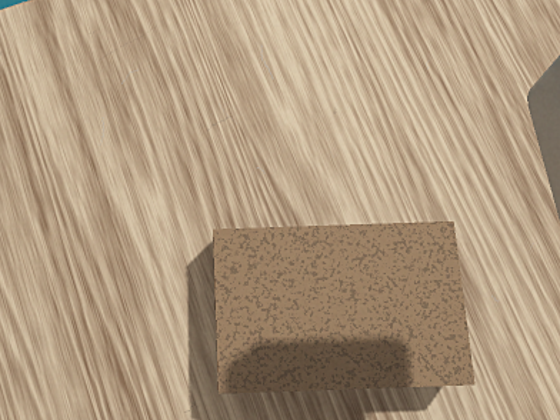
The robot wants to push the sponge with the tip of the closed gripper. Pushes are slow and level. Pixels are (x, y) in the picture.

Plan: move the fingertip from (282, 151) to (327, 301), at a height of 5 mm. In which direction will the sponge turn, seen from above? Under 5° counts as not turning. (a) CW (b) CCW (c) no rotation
c

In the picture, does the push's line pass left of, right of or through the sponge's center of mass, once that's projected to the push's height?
Through it

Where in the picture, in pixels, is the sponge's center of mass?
(333, 306)

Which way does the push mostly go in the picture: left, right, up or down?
down
